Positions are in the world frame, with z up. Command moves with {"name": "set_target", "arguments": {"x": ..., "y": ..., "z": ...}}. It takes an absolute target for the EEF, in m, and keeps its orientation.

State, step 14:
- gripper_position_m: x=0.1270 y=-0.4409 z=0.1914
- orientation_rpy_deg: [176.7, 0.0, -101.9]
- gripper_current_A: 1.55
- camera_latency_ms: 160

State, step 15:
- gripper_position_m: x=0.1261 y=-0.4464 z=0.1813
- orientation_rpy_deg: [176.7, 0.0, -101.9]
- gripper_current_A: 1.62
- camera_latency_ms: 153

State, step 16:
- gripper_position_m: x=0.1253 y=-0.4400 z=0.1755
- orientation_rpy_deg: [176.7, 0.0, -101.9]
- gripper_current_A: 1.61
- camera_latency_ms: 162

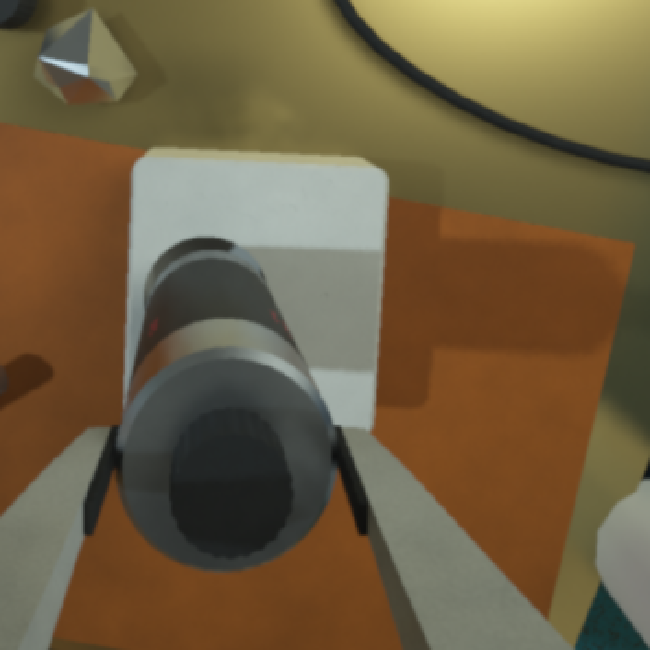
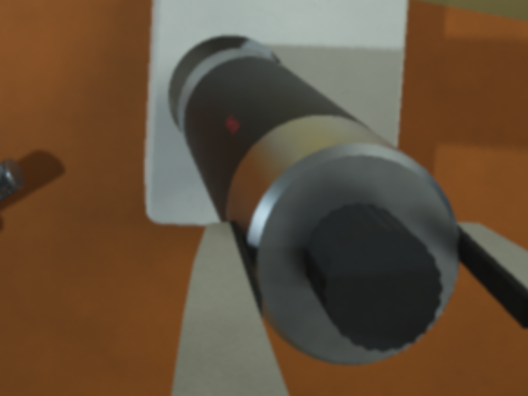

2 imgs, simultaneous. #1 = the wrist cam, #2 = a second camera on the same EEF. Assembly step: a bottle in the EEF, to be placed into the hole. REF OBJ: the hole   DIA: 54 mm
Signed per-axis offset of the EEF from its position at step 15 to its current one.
x=-0.0008 y=0.0064 z=-0.0058

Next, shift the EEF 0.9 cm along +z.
{"name": "set_target", "arguments": {"x": 0.1253, "y": -0.4400, "z": 0.1845}}
